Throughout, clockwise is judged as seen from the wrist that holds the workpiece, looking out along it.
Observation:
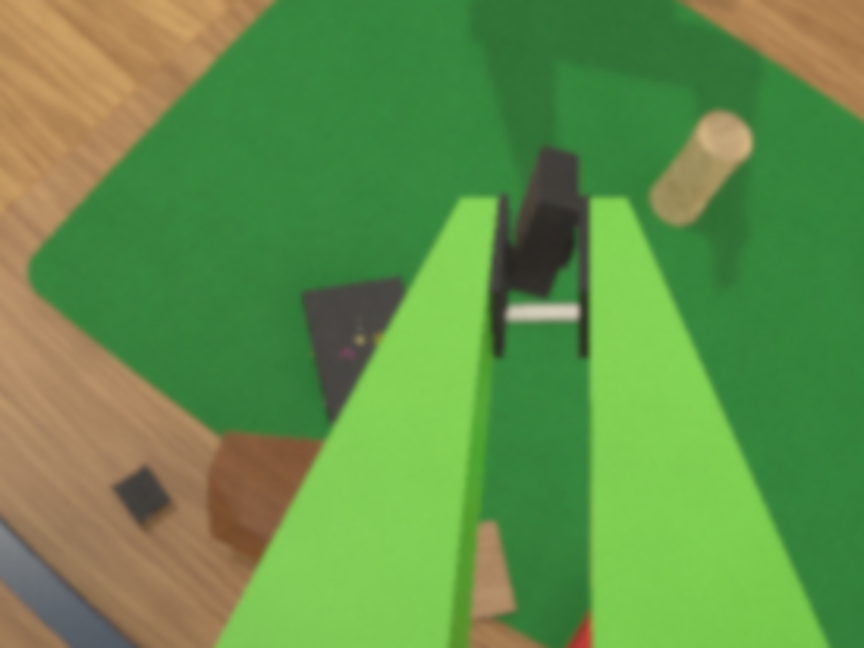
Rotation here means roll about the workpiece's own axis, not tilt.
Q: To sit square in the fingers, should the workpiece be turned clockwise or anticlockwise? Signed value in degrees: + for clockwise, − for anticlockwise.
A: -18
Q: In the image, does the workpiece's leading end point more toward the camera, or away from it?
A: away
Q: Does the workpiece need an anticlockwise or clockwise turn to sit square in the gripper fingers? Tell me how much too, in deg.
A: 18 degrees anticlockwise
